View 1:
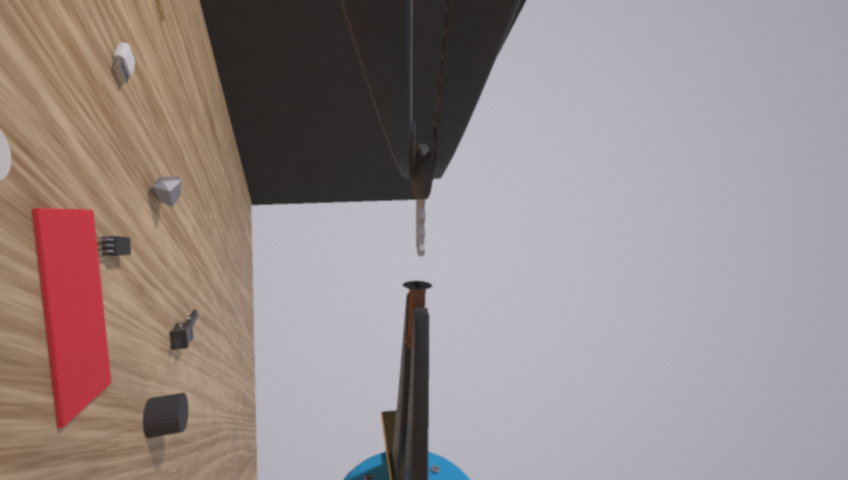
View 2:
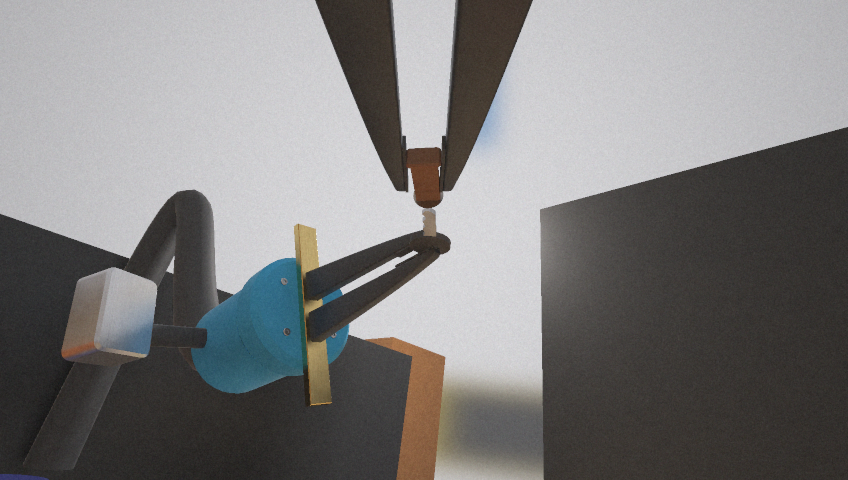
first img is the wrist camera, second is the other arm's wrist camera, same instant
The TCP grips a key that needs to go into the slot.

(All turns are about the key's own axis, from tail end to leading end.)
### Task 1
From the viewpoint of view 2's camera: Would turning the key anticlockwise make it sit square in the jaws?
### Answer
Yes

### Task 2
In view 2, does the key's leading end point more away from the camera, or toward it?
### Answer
Toward

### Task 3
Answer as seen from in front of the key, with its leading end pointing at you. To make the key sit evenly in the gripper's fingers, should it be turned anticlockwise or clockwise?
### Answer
Anticlockwise
